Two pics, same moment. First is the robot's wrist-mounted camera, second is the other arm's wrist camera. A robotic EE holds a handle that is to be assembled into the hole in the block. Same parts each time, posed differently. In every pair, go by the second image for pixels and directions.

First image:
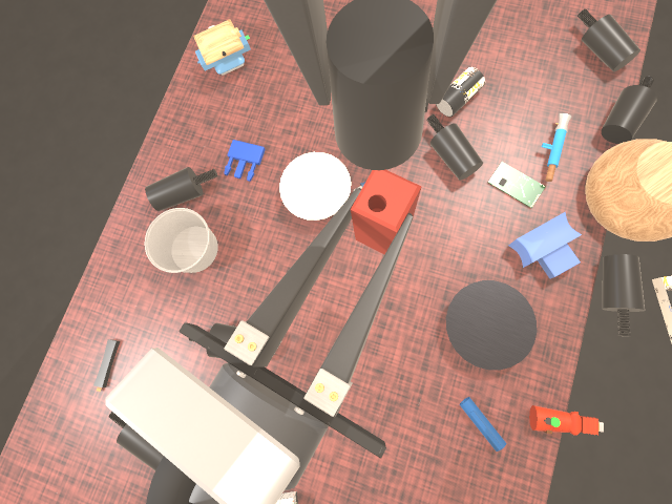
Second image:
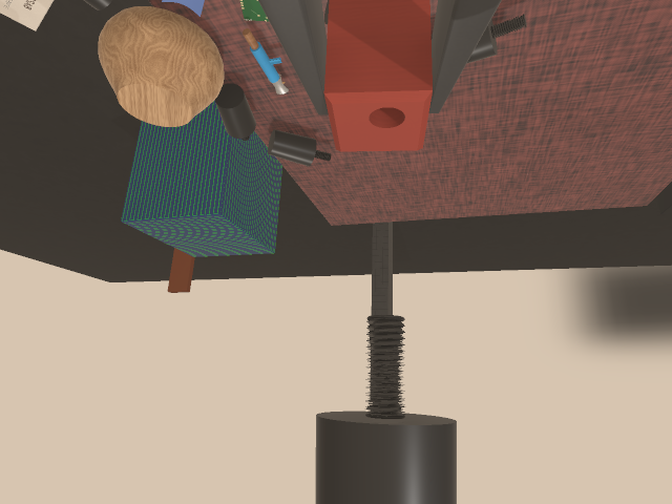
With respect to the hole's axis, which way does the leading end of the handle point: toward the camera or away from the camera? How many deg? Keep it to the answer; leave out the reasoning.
0 deg

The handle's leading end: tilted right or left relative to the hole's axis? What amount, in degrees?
0 deg

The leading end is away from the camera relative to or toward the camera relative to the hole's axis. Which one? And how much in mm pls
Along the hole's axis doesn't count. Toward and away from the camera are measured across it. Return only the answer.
0.0 mm

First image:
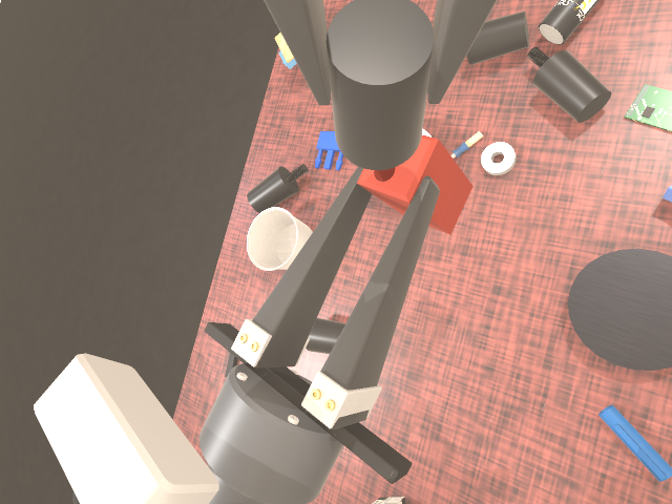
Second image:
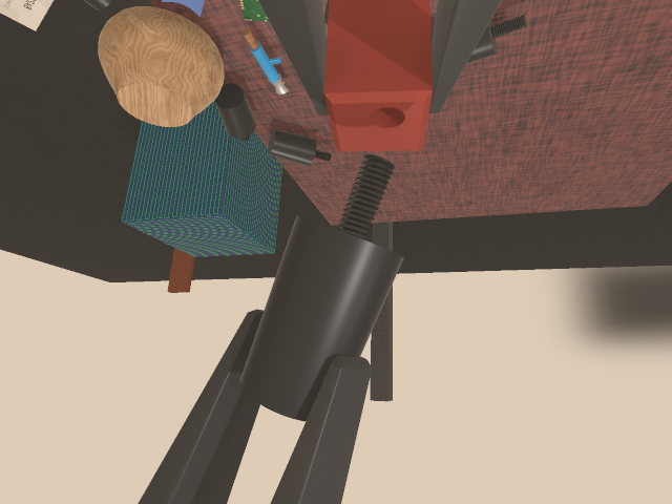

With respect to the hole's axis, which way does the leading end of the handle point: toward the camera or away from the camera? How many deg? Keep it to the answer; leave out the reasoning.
Toward, 14 deg

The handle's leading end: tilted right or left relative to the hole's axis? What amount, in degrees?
Right, 21 deg

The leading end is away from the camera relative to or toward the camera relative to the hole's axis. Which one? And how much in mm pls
Away, 1.9 mm
